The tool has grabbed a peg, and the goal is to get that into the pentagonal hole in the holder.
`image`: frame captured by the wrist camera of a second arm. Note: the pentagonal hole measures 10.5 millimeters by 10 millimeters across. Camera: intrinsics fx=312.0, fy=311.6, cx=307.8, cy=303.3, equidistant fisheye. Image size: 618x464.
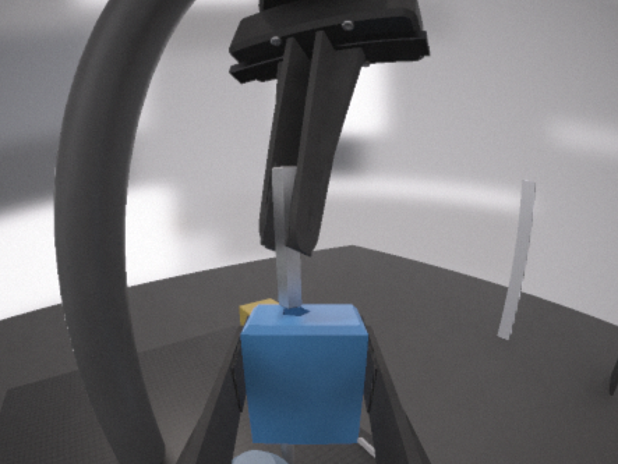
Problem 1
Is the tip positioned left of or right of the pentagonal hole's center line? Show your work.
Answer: Tip at (291, 304), pentagonal hole at (295, 311)
Gap along the axis ≈ 0.6 mm
Pushed straight in, it lands at (291, 306)
Its miss has a component of 4.5 px left
Scale that way ≈ 2.64 px/mm
Offset = 4.5 / 2.64 = 1.7 mm
=> Left
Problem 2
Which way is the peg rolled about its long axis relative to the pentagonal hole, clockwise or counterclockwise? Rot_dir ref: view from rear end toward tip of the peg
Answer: Clockwise
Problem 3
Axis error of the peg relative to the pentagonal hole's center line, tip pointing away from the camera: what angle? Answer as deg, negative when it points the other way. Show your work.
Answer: If it were straight, the peg would be seen about 72° from end-on
It's seen about 66° from end-on
Its rear end leans 72 - 66 = 6° towards the camera, so its tip points away from the camera
=> +6
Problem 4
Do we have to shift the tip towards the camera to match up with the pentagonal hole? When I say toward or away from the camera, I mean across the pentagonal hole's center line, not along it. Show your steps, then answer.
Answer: Tip at (291, 304), pentagonal hole at (295, 311)
Gap along the axis ≈ 0.6 mm
Pushed straight in, it lands at (291, 306)
Its miss has a component of 5.4 px away from the camera
Scale that way ≈ 0.85 px/mm
Offset = 5.4 / 0.85 = 6.4 mm
=> Yes
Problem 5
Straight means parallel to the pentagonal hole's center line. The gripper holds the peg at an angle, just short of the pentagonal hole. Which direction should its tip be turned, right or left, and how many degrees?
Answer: Left, 2 degrees
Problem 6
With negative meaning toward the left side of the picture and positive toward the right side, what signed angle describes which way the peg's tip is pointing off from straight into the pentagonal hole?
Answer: +2°
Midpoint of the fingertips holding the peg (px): (286, 251)
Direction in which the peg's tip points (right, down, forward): [0.02, 0.92, 0.40]
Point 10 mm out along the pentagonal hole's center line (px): (295, 285)
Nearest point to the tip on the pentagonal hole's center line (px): (295, 309)
